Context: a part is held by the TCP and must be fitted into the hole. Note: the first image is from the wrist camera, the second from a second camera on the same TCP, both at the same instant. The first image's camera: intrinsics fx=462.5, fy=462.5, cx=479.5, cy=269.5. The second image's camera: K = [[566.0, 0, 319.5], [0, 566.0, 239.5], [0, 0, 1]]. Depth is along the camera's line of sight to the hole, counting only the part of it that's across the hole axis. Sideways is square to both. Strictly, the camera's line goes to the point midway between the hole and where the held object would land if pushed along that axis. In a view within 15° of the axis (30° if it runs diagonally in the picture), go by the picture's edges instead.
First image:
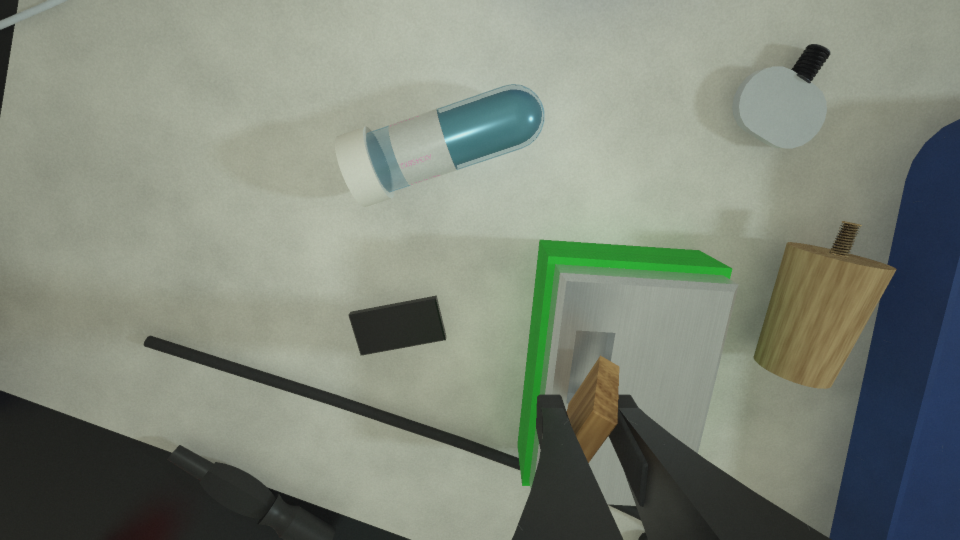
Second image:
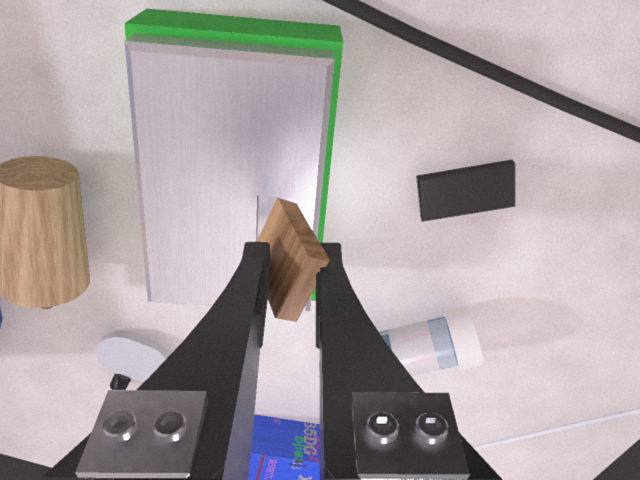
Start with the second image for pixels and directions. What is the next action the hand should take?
Swing the part's rear end 17° to the left, pivoting on its tip. Turn it 21° anticlockwise, as seen from its rear end. Move the part 4.0 mm further from the camera. Then guide it straight in.
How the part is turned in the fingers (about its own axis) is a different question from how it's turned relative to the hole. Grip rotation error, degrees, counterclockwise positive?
-26°
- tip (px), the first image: [593, 385]
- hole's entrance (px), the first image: [590, 369]
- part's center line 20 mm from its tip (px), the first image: [588, 418]
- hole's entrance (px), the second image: [275, 234]
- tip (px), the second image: [273, 228]
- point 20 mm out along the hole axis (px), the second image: [271, 269]
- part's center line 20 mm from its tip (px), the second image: [289, 263]
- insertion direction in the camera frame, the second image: [-0.01, -0.52, 0.86]
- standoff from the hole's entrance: 3.2 mm
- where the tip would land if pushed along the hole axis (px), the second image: [273, 223]
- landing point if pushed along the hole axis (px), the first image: [591, 380]
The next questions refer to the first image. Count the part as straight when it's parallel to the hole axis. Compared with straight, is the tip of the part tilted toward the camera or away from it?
The tip is tilted 8° away from the camera.
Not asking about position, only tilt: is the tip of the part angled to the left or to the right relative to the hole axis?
right
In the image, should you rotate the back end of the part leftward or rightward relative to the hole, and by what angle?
Rightward, 15°
